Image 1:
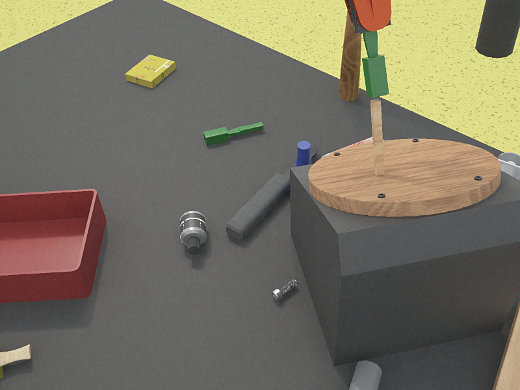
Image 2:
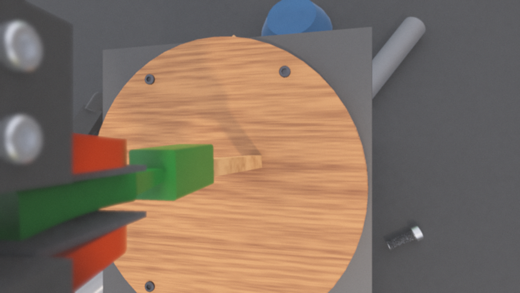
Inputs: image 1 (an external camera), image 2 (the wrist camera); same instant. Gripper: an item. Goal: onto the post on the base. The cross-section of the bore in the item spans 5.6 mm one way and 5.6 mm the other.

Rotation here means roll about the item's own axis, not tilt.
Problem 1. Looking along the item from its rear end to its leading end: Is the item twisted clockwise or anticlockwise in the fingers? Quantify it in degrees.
0°
